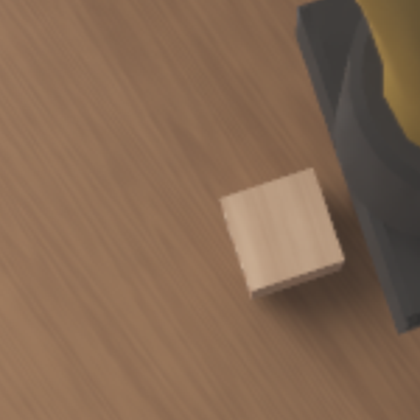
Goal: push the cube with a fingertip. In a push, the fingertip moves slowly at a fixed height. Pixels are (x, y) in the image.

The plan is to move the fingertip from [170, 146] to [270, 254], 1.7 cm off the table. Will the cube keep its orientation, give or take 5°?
No.
